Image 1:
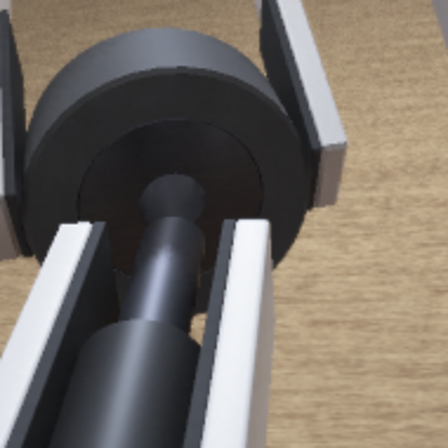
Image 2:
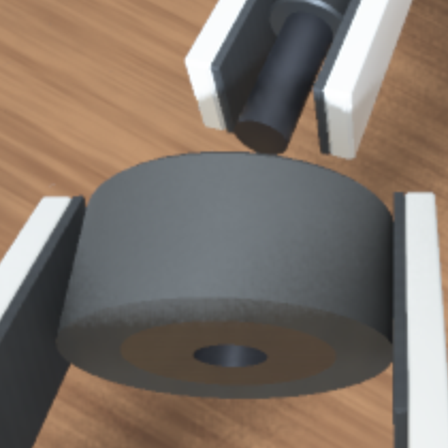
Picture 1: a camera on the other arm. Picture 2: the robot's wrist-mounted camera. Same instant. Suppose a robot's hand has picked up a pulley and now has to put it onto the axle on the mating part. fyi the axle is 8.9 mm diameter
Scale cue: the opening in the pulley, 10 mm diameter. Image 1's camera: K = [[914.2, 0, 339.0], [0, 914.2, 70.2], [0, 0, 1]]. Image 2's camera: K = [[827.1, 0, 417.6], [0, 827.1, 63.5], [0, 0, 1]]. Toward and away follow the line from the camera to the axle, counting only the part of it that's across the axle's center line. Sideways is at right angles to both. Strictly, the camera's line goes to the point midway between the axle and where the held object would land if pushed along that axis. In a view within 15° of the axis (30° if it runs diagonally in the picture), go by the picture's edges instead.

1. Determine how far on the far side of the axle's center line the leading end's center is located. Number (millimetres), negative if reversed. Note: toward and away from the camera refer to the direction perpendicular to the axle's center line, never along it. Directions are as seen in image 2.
1.5
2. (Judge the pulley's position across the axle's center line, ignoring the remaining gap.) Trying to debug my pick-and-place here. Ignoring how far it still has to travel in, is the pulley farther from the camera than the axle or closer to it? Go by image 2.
Farther
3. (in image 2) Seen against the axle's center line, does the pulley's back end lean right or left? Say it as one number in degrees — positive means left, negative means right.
-15
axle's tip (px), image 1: (173, 242)
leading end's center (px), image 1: (172, 202)
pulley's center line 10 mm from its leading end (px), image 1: (165, 173)
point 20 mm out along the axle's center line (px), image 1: (191, 166)
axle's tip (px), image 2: (260, 138)
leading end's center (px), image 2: (245, 223)
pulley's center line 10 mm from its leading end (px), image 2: (238, 288)
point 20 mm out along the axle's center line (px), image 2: (211, 250)
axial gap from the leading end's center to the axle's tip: 13.6 mm
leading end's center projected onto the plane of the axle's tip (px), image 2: (276, 150)
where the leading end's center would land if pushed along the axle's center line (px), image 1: (159, 257)
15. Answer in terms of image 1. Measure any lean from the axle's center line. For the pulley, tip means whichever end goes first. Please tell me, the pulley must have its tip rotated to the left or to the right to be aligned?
To the left.
